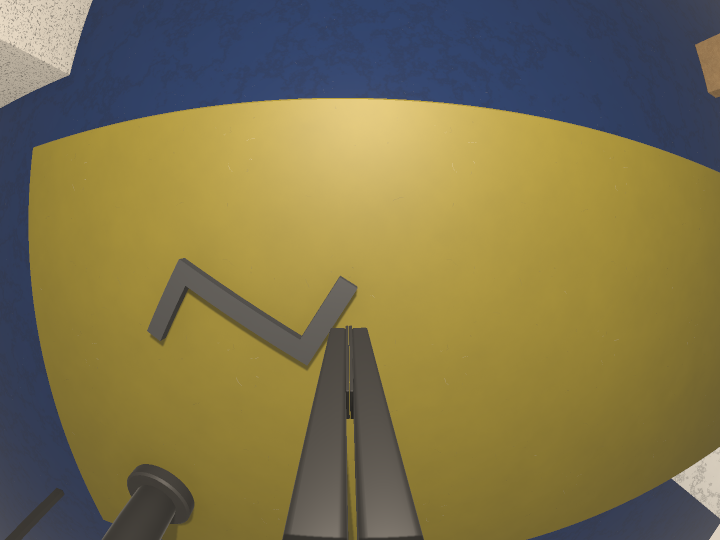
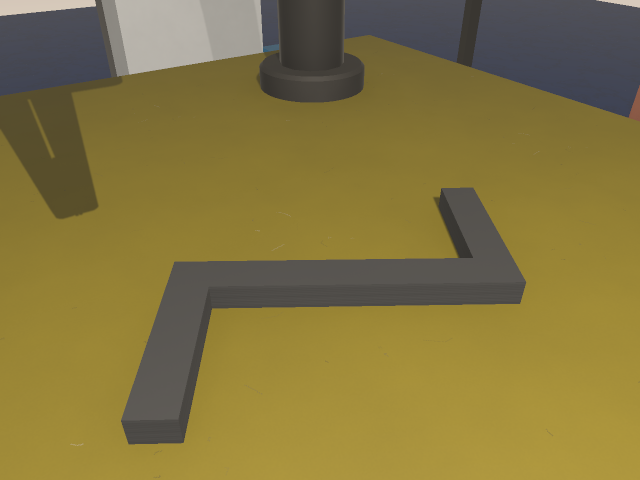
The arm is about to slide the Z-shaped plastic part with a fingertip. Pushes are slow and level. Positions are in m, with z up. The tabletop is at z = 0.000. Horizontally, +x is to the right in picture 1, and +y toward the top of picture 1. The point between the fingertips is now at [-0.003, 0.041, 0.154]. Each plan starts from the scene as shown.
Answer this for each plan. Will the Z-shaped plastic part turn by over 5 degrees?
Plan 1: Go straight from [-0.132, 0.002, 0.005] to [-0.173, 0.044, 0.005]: Yes
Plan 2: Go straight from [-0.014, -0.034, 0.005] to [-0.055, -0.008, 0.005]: No
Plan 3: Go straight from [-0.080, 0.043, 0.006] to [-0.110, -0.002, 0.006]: No
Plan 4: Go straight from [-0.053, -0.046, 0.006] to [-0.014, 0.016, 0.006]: Yes
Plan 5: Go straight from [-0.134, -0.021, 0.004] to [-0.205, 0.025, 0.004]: Yes
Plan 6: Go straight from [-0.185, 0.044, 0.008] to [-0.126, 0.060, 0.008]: Yes
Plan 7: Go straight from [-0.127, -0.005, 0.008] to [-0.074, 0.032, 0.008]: No
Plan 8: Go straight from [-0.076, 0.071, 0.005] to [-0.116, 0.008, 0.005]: Yes
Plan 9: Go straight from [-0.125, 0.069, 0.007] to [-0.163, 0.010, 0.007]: Yes
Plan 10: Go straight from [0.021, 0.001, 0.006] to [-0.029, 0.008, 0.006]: No
